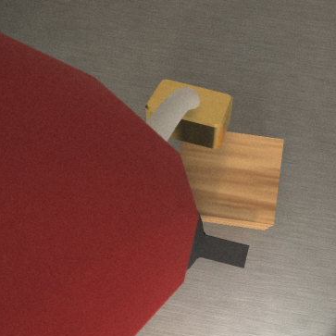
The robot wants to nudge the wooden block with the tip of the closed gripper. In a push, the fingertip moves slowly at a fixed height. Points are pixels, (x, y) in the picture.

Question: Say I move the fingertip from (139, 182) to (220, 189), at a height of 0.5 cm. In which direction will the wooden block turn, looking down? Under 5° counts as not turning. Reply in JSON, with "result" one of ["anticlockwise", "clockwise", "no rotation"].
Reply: {"result": "no rotation"}
